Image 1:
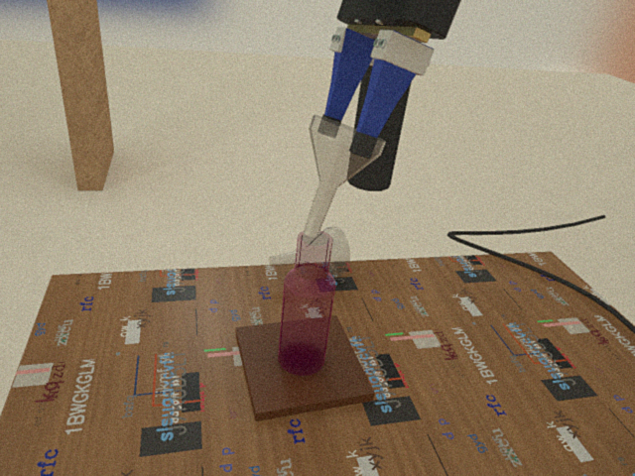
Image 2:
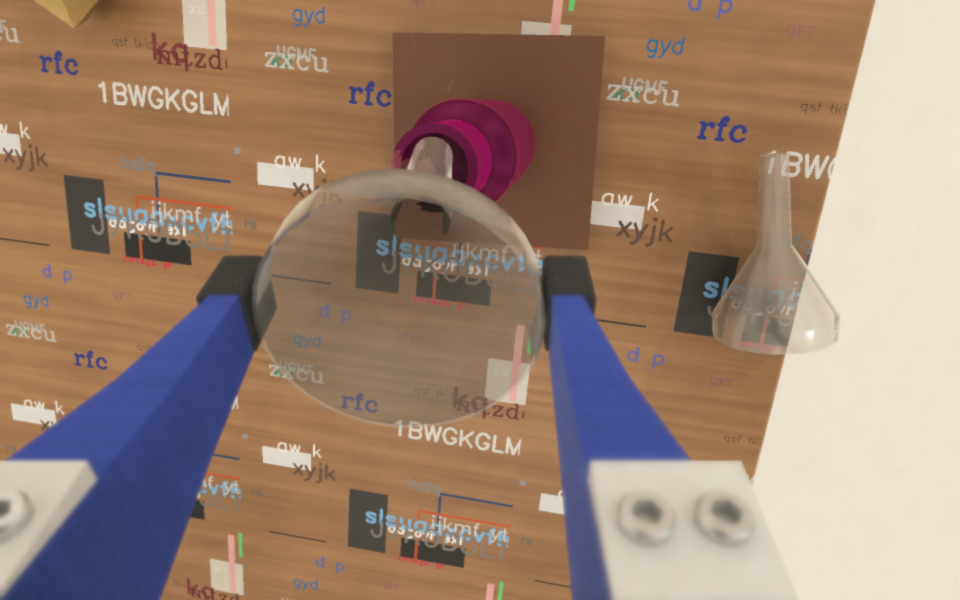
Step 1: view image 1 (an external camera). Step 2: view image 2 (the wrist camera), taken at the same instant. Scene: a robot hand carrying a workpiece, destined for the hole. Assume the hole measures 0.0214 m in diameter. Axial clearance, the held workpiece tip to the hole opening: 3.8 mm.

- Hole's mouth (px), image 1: [315, 238]
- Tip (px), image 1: [310, 234]
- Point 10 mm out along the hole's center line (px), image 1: [316, 227]
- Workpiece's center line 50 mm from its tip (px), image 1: [332, 172]
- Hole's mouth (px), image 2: [434, 168]
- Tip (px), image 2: [433, 155]
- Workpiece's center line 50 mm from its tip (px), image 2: [417, 237]
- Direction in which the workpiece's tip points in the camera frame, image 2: [0.00, -0.57, 0.82]
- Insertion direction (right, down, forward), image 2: [0.15, -0.29, 0.95]
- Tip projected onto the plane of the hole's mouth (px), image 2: [435, 154]
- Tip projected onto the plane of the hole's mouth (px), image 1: [309, 238]
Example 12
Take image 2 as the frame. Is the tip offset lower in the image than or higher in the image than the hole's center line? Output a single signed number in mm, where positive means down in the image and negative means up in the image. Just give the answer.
-4.2
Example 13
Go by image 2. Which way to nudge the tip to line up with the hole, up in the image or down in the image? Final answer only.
Down
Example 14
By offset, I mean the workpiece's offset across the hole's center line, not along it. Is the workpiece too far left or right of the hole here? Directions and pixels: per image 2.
right
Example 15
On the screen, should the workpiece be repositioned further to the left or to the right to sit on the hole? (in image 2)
It should be repositioned further to the left.
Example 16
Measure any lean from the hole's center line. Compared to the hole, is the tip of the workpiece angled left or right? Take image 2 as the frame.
Left.
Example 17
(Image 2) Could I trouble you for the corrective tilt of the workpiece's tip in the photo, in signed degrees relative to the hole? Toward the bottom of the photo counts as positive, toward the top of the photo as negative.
+17.7°
